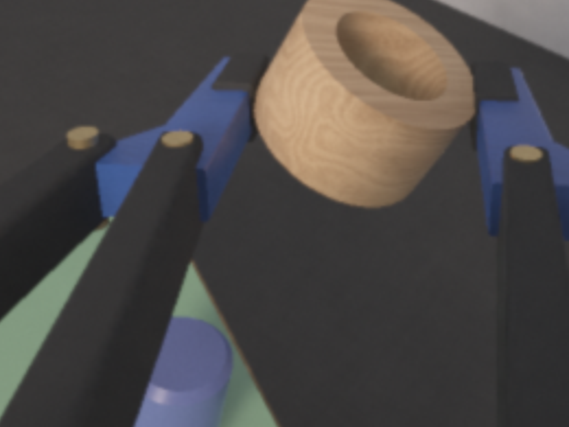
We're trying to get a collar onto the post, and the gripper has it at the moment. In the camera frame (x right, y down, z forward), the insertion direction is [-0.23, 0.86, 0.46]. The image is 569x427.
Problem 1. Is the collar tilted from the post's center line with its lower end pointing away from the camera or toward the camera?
away
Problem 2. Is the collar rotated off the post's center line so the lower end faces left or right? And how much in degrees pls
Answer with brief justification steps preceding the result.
Lower end at (339, 132)
20 mm back along its center line: (387, 61)
If it were straight, that would be at (362, 45)
The difference has a component of 27.5 px right
At about 5.32 px/mm, that's 27.5 / 5.32 = 5.2 mm
Its top leans asin(5.2 / 20) = 15° that way, so its lower end points left
So: left, 15°
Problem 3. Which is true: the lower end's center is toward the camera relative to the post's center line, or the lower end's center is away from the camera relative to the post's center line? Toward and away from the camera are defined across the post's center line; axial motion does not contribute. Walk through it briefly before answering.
Lower end at (339, 132), post at (181, 352)
Gap along the axis ≈ 54.3 mm
Pushed straight on, it lands at (288, 322)
Its miss has a component of 49.6 px away from the camera
Scale that way ≈ 3.61 px/mm
Offset = 49.6 / 3.61 = 13.7 mm
So: away
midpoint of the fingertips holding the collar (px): (368, 84)
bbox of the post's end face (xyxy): [134, 317, 226, 391]
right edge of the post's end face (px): (225, 360)
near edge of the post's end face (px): (169, 390)
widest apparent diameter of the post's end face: 92 px
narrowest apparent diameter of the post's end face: 74 px
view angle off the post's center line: 40°
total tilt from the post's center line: 17°
